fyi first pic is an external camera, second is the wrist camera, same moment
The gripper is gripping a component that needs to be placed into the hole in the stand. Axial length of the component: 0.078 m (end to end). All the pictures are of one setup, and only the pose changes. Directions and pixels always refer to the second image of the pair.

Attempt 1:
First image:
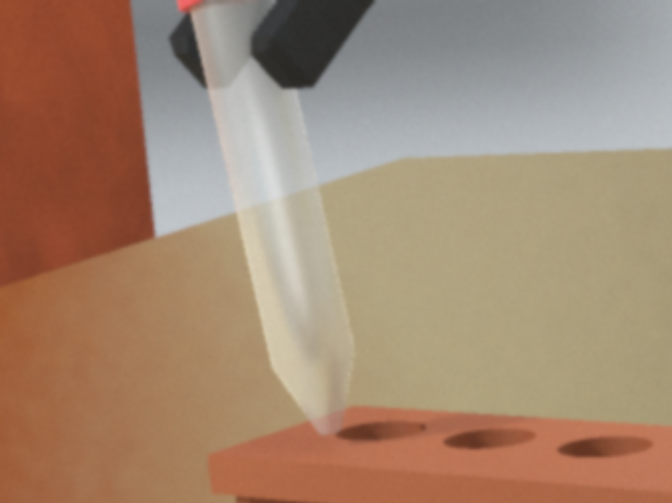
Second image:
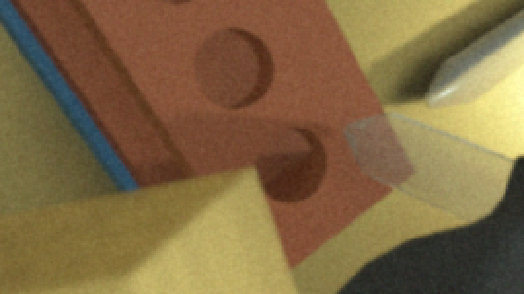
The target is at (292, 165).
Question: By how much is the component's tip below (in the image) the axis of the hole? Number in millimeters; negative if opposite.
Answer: -8.7
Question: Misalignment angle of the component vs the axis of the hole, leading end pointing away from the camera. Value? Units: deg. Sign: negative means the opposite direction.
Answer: -6
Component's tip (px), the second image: (350, 130)

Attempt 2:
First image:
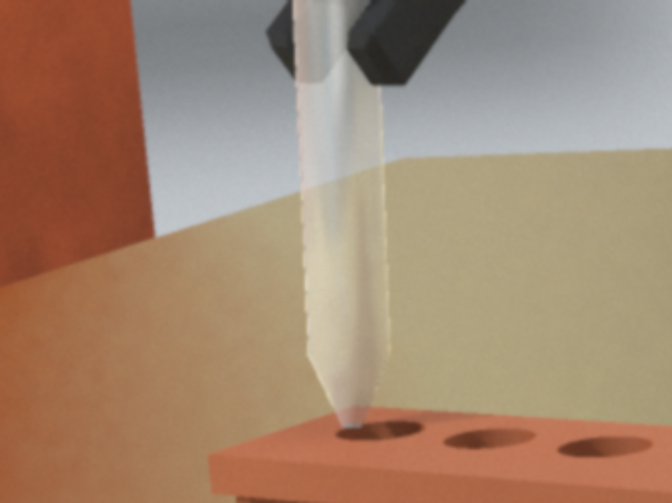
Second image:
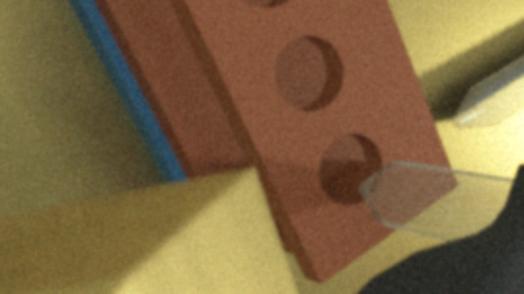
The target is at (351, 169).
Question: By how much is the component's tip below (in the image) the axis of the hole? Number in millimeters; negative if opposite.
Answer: 3.2
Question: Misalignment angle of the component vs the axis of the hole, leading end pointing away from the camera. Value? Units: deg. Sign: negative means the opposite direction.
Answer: 3
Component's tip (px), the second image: (366, 188)
